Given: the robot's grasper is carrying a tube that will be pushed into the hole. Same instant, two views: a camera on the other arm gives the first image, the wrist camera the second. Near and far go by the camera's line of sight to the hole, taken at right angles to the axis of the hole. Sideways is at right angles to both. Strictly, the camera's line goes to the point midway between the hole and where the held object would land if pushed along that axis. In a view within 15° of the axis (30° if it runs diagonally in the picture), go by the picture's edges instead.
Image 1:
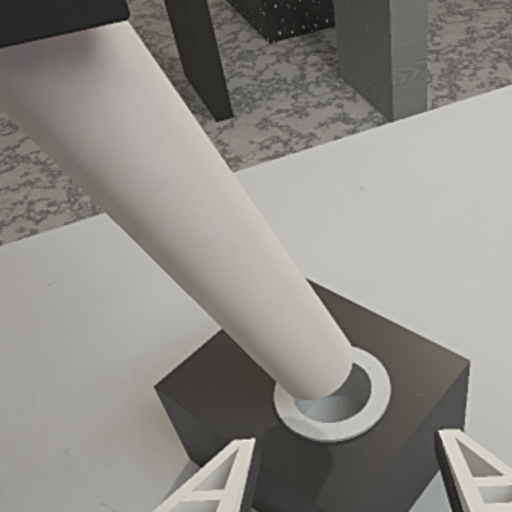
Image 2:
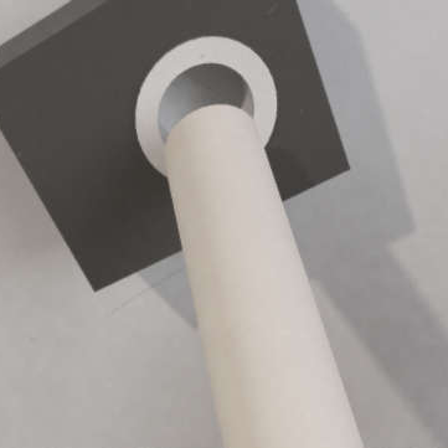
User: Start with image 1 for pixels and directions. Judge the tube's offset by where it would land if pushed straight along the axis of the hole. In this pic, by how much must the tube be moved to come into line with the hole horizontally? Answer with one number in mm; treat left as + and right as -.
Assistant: -3.7 mm

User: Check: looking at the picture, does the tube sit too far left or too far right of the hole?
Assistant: Too far left

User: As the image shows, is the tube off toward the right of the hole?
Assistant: No

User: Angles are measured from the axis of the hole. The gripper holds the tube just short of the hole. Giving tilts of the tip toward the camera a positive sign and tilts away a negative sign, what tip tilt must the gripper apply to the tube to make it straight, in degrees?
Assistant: +9.7°

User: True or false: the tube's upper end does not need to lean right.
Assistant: false

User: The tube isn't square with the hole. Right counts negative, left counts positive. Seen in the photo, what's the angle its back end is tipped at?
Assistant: 15.7°

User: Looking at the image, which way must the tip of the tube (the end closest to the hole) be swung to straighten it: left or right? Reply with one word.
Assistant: left

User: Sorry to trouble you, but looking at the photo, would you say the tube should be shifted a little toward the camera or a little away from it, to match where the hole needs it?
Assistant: away

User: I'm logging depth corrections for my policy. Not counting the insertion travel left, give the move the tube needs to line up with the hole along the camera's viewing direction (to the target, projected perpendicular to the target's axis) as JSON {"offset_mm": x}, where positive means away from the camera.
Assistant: {"offset_mm": 1.2}

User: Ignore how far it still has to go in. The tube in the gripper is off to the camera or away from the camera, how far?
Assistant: To the camera, 1.2 mm.
